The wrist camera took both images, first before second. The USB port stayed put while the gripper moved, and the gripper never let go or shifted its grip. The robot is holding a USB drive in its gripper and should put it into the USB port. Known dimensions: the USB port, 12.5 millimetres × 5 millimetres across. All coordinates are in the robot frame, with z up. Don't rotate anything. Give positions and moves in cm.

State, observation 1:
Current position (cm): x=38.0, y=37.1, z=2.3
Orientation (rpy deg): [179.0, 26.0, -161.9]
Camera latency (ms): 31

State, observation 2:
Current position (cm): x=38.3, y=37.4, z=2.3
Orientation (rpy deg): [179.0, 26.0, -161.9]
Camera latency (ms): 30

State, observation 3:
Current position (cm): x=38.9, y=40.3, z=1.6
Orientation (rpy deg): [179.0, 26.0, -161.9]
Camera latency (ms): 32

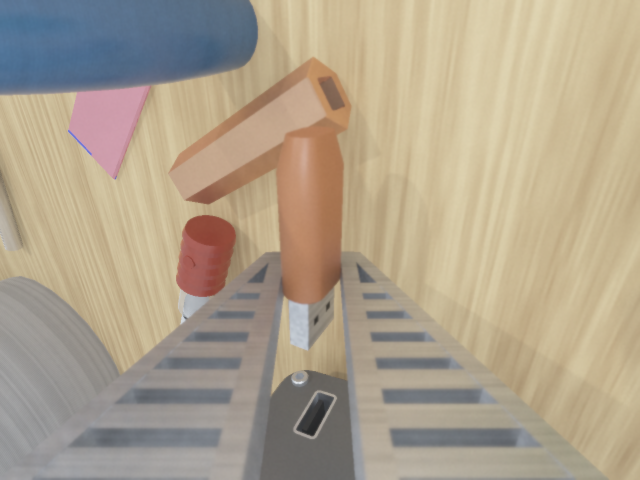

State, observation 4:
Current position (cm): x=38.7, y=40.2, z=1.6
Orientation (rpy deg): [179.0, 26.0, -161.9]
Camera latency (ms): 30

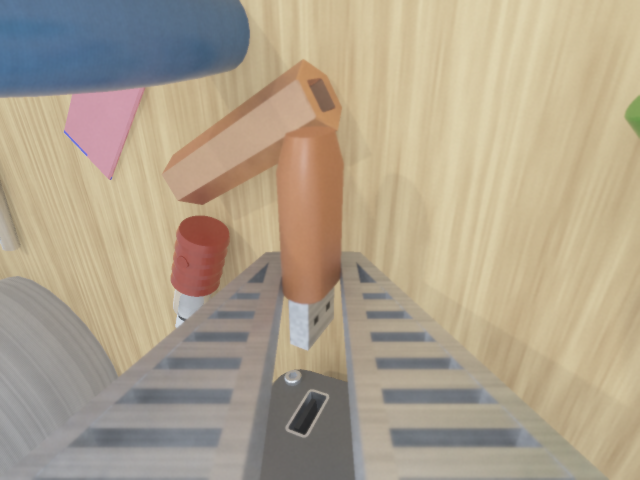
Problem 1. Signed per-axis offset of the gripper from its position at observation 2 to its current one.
x=0.4, y=2.8, z=-0.7
